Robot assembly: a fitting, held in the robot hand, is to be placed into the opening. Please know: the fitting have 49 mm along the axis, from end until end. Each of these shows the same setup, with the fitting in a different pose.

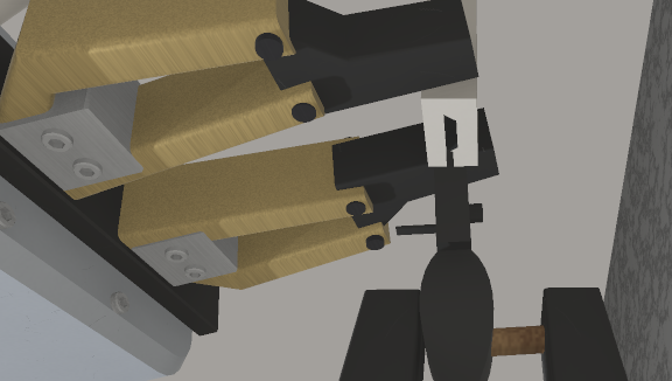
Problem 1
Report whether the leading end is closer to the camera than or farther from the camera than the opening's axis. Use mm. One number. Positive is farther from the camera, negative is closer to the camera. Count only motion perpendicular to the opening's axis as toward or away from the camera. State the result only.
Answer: 0
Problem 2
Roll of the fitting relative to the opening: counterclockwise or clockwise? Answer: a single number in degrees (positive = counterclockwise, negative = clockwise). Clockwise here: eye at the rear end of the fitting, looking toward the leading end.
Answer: 0.0
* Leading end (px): (450, 163)
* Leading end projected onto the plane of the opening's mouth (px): (451, 135)
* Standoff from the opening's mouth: 8 mm

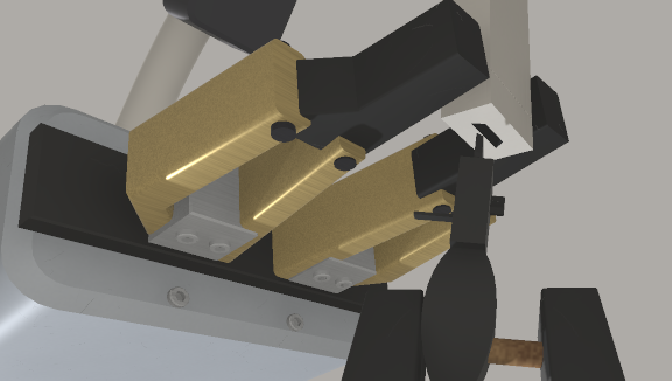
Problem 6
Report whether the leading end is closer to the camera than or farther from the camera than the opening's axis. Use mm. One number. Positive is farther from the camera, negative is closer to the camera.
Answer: -4
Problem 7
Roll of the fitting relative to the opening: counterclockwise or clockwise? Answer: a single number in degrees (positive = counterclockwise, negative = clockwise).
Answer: -27.4
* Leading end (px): (480, 146)
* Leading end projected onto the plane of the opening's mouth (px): (480, 124)
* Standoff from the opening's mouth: 5 mm

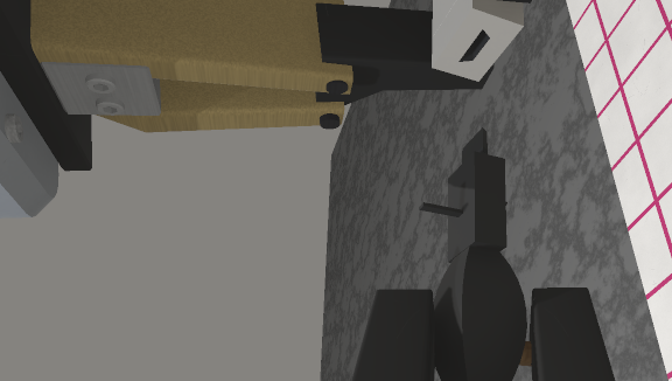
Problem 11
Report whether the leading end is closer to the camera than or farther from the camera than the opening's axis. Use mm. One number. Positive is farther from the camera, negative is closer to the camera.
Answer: 0
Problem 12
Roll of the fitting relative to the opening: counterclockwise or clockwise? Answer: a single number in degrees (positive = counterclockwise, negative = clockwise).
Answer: 0.0
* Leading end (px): (475, 138)
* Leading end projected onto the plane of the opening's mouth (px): (474, 49)
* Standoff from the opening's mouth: 20 mm
